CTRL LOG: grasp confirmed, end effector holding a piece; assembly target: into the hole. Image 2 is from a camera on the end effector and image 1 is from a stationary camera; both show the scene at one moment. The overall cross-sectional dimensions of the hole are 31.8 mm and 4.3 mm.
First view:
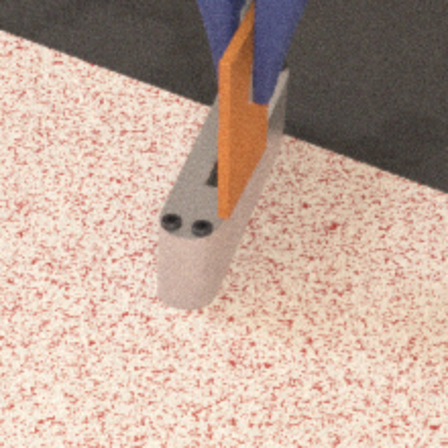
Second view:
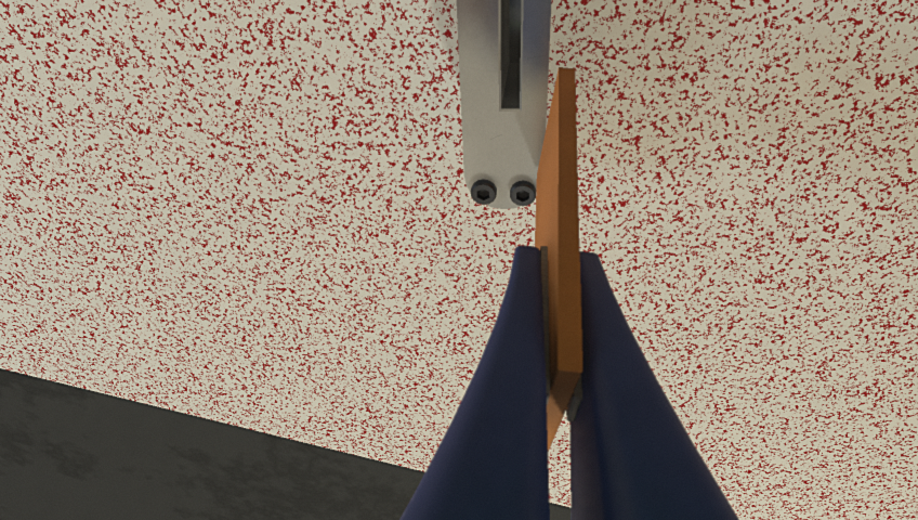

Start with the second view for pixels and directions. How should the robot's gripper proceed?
Tilt the piece's rear end 13° nearer to the camera, pivoting on its tip. Twist it 7° anticlockwise, as seen from its rear end. Shift the piece 1.1 cm to the left and 1.7 cm nearer to the camera. Then push it straight in.
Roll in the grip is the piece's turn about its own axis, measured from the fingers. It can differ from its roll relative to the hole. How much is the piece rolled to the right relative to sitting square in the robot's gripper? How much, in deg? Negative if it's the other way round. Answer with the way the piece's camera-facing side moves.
0
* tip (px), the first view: [242, 182]
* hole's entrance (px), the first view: [225, 156]
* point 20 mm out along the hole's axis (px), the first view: [228, 104]
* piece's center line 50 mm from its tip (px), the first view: [245, 73]
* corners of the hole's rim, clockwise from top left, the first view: [232, 126], [244, 128], [217, 186], [204, 184]
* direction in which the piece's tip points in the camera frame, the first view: [0.14, 0.47, 0.87]
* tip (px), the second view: [554, 125]
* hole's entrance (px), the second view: [510, 41]
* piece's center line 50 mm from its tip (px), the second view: [552, 312]
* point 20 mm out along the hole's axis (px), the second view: [503, 78]
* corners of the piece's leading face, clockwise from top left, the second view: [558, 66], [575, 68], [550, 175], [536, 174]
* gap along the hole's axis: 0.5 cm
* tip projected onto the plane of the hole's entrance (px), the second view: [554, 116]
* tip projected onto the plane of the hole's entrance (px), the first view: [241, 194]
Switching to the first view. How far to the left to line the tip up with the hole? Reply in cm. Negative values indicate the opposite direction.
0.6
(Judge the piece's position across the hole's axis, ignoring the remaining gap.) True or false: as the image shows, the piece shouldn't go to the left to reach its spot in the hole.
False
